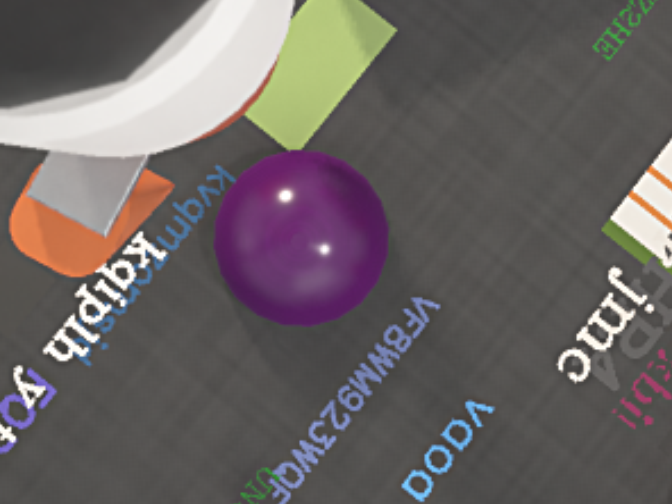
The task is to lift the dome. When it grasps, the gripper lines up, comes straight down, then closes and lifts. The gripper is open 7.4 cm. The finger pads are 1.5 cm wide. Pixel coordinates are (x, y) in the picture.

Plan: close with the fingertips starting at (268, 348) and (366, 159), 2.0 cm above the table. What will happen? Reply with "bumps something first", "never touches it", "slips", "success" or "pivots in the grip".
slips
